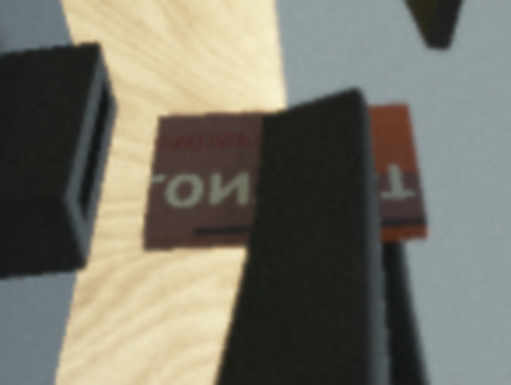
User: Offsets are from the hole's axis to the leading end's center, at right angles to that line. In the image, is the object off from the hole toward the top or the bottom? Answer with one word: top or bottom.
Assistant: bottom

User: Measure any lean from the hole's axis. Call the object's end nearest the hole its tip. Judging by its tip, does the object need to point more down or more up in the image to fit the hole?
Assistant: down

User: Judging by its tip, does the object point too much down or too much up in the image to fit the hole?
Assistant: up

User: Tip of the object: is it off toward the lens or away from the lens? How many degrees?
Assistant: Toward the lens, 3°

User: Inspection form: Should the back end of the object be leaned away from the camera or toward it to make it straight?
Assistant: The back end should be leaned 3° toward the camera.

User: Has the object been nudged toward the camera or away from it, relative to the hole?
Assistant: Toward it
